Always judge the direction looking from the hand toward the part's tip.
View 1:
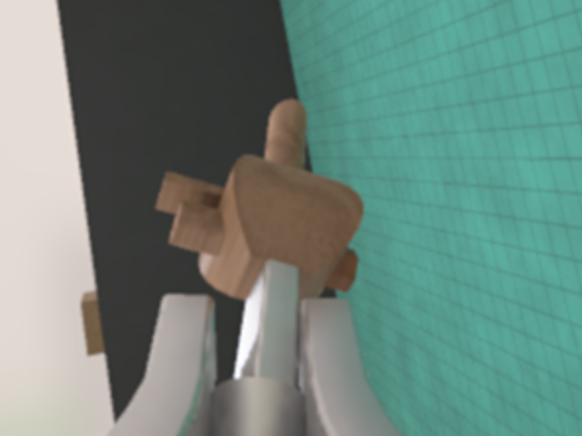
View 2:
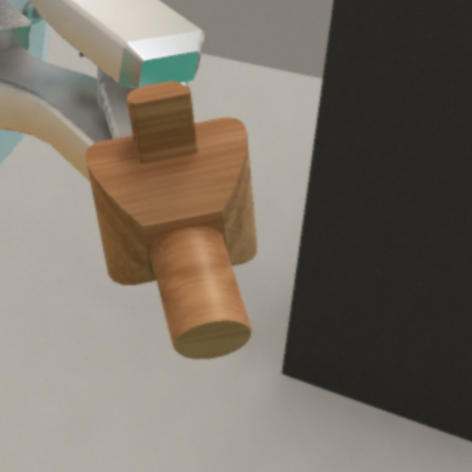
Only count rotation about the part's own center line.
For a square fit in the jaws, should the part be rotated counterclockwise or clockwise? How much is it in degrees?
16° counterclockwise
